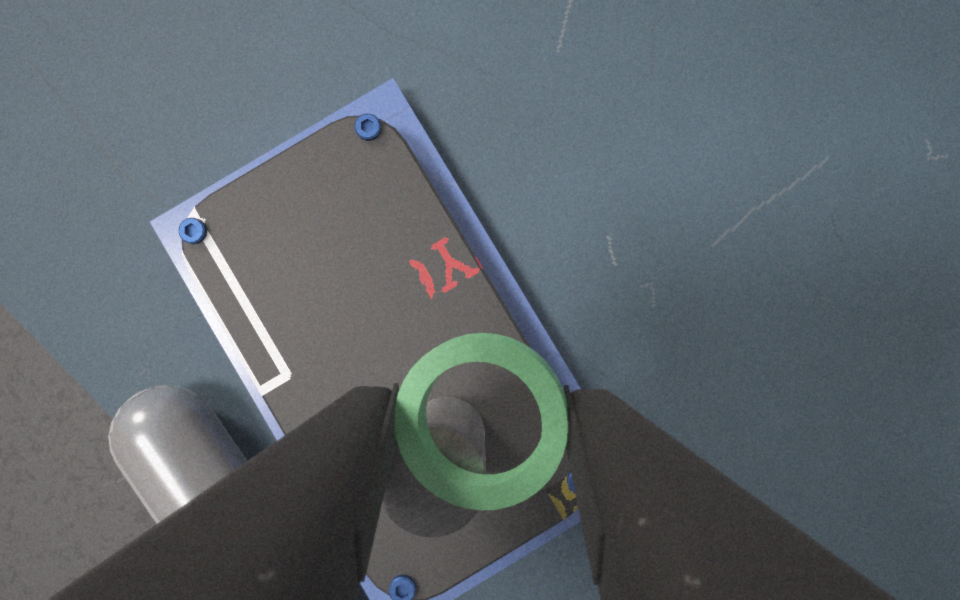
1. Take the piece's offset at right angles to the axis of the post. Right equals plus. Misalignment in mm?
7.7 mm
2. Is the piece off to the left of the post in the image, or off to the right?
It's off to the right.
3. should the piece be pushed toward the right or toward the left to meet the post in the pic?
toward the left
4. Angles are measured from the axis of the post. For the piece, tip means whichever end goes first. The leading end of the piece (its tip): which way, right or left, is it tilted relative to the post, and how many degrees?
Right, 10°
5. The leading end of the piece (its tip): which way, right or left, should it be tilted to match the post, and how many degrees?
Left, 10°
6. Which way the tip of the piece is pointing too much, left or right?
It points too much to the right.
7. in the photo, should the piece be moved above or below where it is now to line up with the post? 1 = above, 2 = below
2
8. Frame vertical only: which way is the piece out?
Toward the top
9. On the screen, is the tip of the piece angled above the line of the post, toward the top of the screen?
Yes
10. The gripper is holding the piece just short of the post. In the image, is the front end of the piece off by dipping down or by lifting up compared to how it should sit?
up
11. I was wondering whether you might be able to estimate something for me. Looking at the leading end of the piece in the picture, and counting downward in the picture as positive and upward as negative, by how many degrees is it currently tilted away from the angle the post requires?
-6°
